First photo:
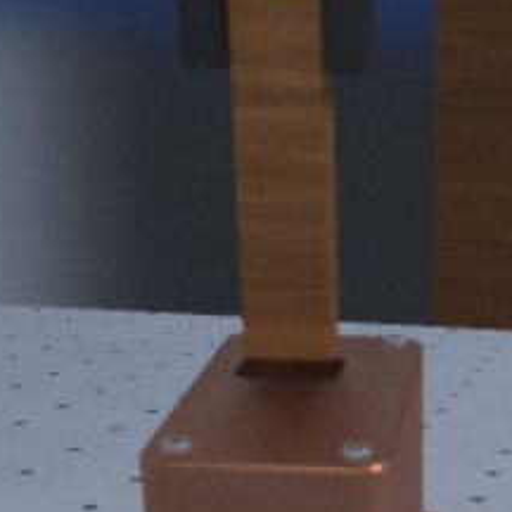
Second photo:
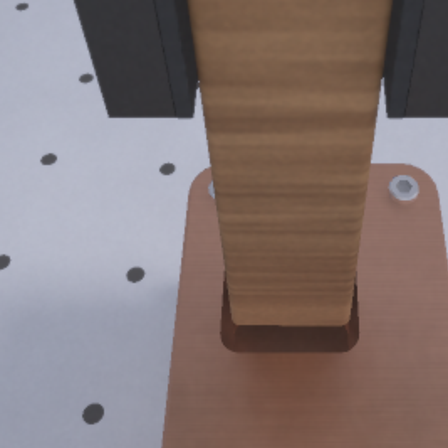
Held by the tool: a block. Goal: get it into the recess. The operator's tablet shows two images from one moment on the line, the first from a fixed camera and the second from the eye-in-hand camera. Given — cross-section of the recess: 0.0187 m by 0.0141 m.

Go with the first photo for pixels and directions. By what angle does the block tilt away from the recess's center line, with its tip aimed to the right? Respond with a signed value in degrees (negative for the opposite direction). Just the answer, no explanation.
0

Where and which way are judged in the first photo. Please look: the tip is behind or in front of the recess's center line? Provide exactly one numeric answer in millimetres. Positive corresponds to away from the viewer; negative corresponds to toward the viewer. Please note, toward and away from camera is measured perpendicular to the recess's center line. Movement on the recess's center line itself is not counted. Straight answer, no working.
+0.9

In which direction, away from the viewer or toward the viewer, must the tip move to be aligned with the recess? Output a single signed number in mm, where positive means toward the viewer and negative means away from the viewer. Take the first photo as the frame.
+0.9

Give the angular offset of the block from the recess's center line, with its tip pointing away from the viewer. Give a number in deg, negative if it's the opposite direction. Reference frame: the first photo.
0
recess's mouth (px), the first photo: (291, 367)
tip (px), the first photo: (292, 350)
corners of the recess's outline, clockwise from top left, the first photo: (246, 354), (347, 358), (337, 381), (231, 377)
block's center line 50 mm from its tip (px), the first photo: (282, 60)
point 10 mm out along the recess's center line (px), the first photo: (288, 313)
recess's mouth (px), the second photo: (290, 301)
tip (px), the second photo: (291, 285)
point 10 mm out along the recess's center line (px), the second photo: (289, 268)
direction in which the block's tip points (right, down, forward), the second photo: [0.00, 0.66, 0.75]
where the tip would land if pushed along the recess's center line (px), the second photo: (291, 295)
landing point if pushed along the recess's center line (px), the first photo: (292, 365)
